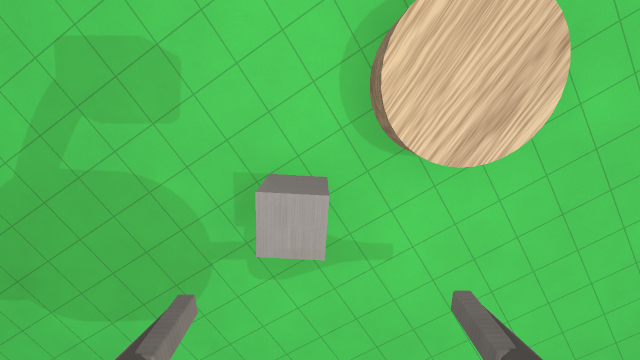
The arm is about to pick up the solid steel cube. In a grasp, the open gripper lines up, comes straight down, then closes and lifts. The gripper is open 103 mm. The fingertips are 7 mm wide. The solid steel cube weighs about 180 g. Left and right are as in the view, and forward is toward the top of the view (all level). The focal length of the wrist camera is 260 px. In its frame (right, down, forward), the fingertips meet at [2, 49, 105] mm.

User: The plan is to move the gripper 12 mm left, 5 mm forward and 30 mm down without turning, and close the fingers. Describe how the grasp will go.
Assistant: The fingers miss it, and close on air.

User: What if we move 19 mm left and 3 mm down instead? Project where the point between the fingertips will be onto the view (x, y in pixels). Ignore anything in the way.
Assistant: [279, 296]

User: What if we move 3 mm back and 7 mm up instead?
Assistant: [324, 322]

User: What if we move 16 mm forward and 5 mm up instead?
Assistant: [324, 274]

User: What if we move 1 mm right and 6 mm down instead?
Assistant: [326, 291]

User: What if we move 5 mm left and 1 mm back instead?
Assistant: [311, 303]
